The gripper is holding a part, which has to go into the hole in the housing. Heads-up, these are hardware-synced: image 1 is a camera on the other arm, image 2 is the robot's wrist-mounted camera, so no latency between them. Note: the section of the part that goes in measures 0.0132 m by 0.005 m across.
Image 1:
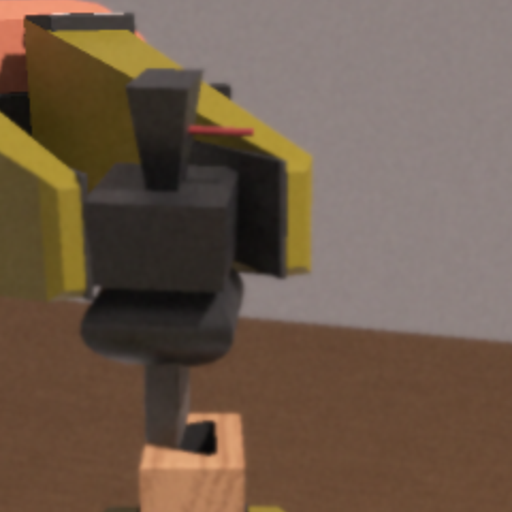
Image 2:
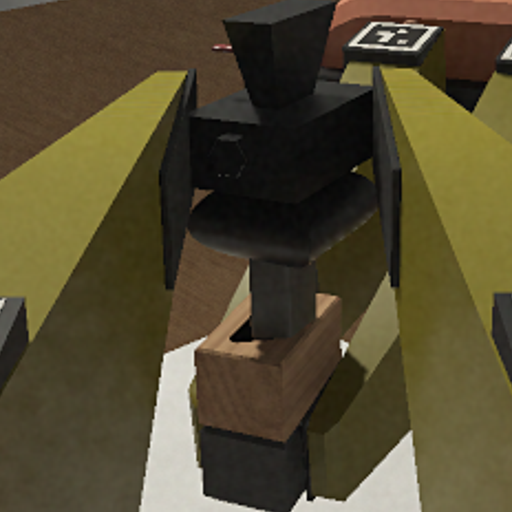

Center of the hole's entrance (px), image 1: [192, 437]
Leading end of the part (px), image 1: [166, 430]
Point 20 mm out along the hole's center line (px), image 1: [191, 287]
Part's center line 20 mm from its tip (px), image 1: [166, 283]
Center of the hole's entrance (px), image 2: [269, 320]
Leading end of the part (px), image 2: [289, 324]
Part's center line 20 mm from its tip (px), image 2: [286, 187]
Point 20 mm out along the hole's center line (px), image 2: [264, 189]
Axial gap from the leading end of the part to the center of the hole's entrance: 0.6 mm
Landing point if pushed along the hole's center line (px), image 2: [289, 328]
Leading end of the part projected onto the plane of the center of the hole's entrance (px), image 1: [166, 434]
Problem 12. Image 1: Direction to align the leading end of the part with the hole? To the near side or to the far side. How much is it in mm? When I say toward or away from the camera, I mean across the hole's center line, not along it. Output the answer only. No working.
Near side, 1.1 mm
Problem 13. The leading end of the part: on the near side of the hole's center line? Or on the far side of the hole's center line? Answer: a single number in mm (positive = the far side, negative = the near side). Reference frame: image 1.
1.1
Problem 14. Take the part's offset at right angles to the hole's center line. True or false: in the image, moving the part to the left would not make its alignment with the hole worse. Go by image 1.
False
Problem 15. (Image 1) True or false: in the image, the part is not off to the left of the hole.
False
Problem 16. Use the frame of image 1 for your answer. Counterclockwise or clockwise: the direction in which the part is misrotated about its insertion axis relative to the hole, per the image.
clockwise
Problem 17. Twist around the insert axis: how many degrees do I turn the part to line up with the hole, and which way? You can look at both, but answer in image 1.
5.1°, counterclockwise
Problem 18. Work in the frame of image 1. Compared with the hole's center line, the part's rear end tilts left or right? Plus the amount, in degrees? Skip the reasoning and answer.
Right, 0.9 degrees
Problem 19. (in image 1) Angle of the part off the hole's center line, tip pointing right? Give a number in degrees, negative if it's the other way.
-0.9
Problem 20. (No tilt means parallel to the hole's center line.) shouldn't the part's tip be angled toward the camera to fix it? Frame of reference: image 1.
yes
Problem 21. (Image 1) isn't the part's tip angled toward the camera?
no
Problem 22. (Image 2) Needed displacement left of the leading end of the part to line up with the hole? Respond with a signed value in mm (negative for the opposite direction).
2.7
